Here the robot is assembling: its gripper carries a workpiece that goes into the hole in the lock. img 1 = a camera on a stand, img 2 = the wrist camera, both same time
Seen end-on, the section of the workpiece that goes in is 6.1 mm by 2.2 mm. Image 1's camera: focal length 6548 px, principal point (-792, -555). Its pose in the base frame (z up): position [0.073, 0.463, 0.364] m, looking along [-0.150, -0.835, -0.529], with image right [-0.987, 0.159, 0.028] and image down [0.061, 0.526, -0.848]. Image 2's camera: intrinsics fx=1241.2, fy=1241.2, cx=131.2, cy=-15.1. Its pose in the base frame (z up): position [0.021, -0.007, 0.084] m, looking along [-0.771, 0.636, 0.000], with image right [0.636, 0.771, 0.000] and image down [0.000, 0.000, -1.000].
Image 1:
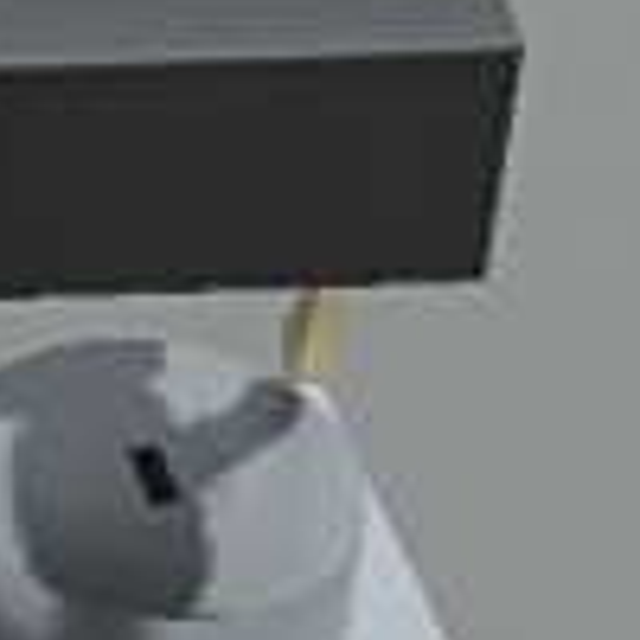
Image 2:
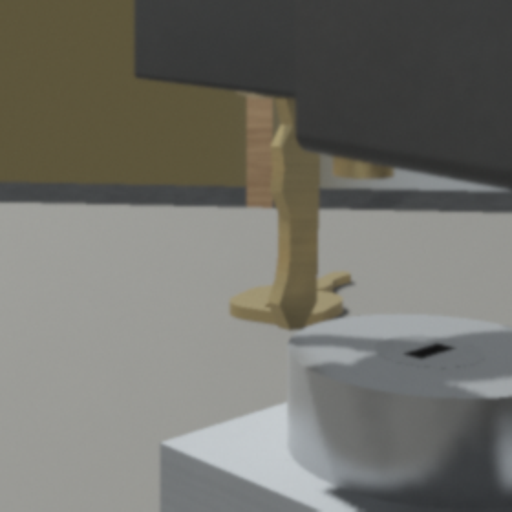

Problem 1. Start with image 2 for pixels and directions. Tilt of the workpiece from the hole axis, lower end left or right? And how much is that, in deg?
1° left
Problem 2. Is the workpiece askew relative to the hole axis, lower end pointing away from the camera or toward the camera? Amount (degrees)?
7° toward
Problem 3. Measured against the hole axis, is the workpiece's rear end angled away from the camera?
yes
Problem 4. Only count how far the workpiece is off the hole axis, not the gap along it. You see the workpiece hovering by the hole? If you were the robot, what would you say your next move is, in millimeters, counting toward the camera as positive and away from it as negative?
+2 mm
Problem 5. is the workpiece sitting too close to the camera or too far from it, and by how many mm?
too far from the camera, 2 mm
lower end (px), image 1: (295, 376)
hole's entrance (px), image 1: (154, 475)
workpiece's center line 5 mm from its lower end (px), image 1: (309, 329)
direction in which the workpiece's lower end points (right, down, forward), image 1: [-0.10, 0.79, 0.60]
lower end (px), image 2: (290, 328)
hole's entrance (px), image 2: (429, 351)
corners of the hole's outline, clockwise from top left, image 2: (401, 354), (437, 343), (456, 348), (421, 359)
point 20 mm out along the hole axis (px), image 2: (429, 173)
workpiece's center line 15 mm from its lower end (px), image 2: (293, 198)
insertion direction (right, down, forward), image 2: [0.00, 1.00, 0.00]
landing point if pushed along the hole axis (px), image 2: (290, 338)
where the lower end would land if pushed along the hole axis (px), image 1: (293, 388)
